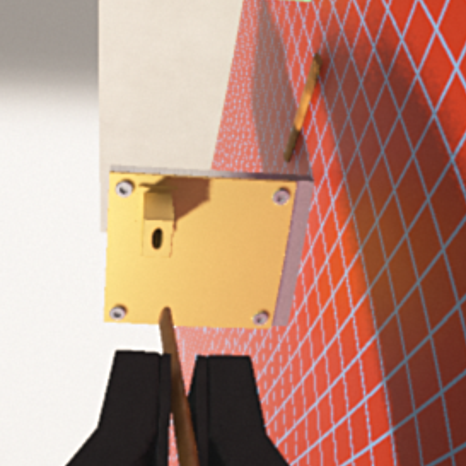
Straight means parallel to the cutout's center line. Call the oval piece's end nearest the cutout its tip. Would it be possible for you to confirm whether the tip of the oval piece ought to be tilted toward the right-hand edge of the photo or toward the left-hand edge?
It ought to be tilted toward the right-hand edge.

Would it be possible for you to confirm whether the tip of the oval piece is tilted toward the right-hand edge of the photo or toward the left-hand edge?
It is tilted toward the left-hand edge.

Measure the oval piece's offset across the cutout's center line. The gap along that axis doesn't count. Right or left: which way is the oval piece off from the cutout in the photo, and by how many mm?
Right, 0.9 mm

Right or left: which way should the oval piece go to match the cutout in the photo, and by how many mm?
Left, 0.9 mm

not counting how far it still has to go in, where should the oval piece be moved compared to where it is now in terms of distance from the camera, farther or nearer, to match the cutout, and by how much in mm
farther, 2.6 mm

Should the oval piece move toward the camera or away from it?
away
